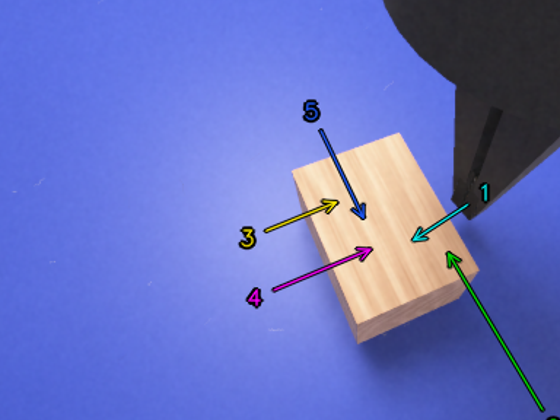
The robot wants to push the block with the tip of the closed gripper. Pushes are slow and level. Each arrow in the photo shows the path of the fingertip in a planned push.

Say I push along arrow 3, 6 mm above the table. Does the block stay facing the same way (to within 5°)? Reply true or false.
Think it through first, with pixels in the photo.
The push goes from (265, 230) to (336, 202).
In the photo, it goes mostly right.
The center of mass is at (378, 237). Projected to the push's height, it's at (377, 247).
The push's line passes above the center of mass.
Pushing right, above the center of mass, turns it clockwise.
Answer: false
